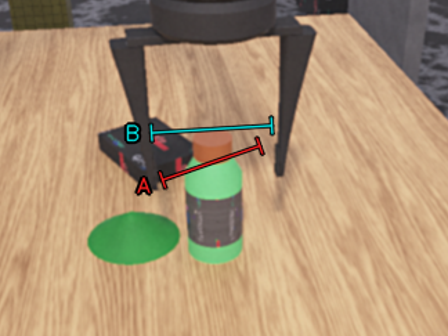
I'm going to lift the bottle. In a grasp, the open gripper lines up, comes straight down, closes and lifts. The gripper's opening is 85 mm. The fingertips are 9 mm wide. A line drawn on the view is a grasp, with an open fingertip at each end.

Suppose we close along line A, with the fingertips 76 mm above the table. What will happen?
It's held firmly, and lifts cleanly.
